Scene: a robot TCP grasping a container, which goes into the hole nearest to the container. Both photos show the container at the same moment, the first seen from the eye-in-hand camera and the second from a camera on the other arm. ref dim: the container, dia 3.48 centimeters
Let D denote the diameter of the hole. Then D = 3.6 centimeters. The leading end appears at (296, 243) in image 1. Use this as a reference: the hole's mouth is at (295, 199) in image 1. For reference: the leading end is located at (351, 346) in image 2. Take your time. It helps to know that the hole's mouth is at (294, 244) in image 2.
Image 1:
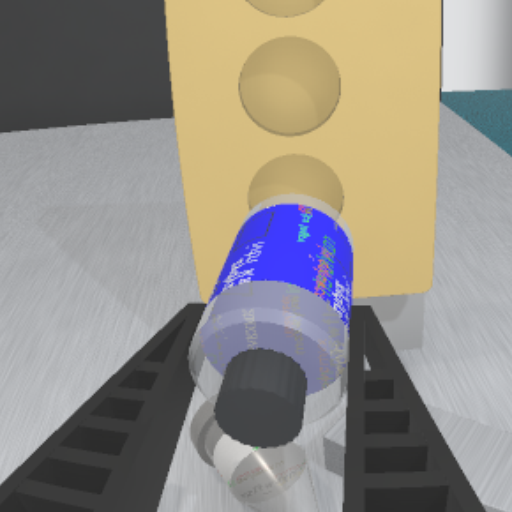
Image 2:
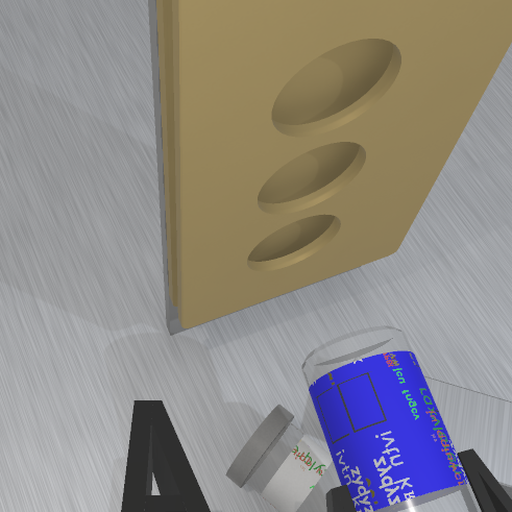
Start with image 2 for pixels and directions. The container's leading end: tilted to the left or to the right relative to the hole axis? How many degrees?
6° right
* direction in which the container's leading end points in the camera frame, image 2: [-0.25, -0.84, 0.49]
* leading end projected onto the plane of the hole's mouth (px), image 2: (296, 239)
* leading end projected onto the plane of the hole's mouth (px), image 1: (296, 191)
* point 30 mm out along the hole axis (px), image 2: (332, 319)

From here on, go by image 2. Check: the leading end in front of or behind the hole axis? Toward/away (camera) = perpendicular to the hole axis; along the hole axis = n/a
in front

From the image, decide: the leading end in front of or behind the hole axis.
in front
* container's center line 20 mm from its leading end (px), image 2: (374, 407)
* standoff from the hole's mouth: 41.4 mm
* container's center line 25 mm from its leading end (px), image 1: (286, 288)

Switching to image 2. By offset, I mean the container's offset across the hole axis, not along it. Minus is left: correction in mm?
-1.4 mm

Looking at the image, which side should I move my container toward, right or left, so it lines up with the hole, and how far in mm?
Left, 1.4 mm
